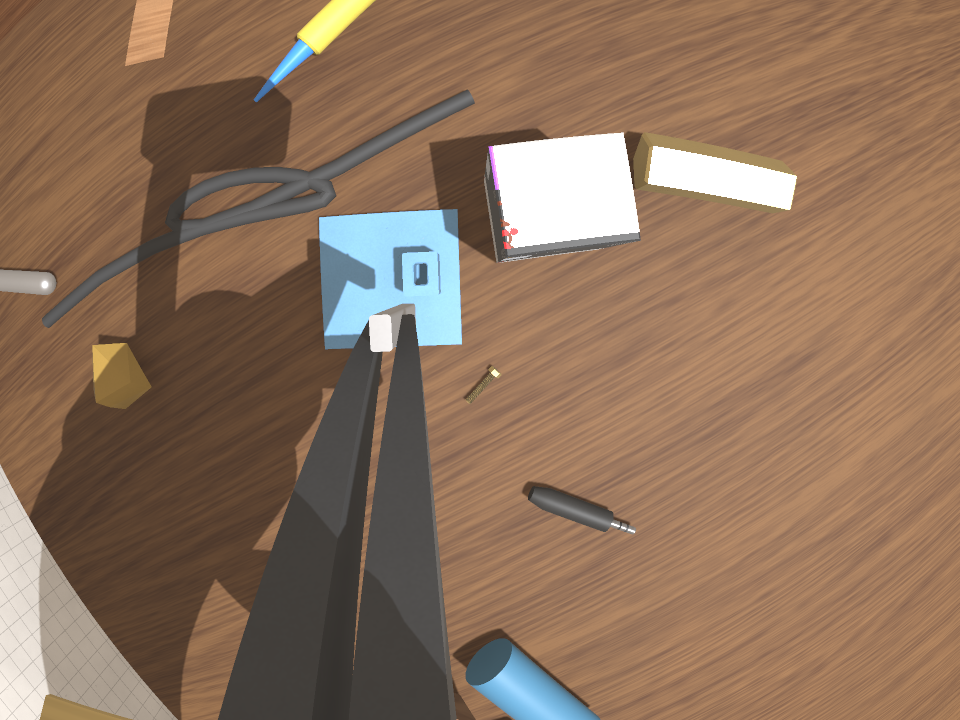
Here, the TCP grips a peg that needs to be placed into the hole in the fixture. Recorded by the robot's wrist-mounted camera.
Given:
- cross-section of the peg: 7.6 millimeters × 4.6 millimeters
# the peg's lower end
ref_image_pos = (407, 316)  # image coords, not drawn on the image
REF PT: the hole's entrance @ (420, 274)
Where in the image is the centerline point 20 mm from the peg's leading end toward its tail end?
(398, 321)

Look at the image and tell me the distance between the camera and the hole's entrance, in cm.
19.9 cm

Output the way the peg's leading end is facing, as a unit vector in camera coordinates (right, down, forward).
[-0.02, -0.15, 0.99]

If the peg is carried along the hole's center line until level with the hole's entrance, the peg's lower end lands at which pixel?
(420, 308)

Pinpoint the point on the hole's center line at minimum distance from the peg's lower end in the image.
(407, 273)

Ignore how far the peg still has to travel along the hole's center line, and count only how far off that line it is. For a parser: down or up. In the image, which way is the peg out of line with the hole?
down

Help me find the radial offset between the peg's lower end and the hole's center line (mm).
12.7
